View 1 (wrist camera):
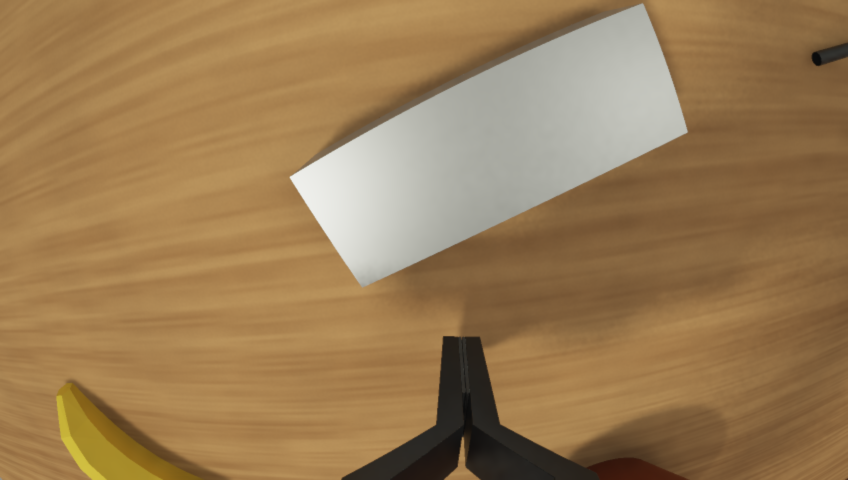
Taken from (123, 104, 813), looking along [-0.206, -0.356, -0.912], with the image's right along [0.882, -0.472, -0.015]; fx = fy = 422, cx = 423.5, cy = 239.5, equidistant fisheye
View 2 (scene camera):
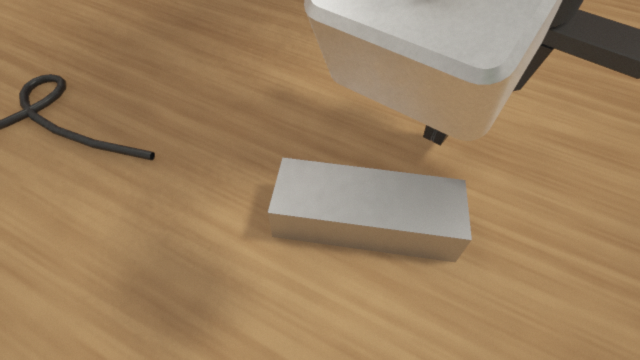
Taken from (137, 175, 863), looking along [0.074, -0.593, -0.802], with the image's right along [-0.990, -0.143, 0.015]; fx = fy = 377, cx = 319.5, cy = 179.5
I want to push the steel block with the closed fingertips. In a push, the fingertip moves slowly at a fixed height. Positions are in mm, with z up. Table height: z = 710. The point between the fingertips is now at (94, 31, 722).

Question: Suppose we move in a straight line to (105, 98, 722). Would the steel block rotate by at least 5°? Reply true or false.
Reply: true
